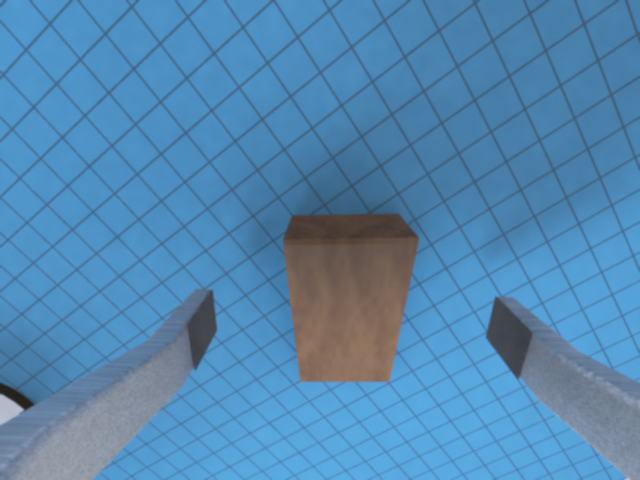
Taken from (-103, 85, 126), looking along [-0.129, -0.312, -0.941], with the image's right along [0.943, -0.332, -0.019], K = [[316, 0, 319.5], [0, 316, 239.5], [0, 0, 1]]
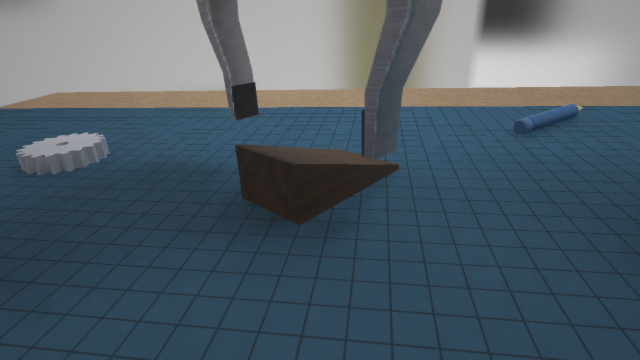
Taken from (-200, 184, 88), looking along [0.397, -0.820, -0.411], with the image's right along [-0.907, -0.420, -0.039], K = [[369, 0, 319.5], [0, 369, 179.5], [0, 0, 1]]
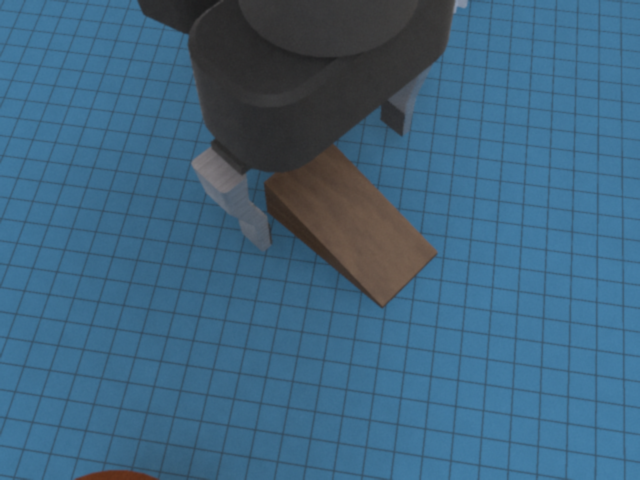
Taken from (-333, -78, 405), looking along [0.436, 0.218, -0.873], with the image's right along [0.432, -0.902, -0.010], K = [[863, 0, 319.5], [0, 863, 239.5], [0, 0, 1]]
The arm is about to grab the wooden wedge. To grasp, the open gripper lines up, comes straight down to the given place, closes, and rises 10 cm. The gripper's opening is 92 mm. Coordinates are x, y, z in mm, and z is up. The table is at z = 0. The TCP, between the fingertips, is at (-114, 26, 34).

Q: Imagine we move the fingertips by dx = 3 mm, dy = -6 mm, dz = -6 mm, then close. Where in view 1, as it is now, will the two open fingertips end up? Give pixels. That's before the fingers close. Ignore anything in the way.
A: (234, 312) and (493, 318)

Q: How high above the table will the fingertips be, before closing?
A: 29 mm

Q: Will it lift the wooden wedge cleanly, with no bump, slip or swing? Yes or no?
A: No

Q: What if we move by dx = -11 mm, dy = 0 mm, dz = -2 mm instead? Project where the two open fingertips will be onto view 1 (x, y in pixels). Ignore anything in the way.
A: (189, 315) and (456, 322)

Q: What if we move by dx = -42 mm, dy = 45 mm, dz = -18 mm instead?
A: (74, 214) and (326, 220)
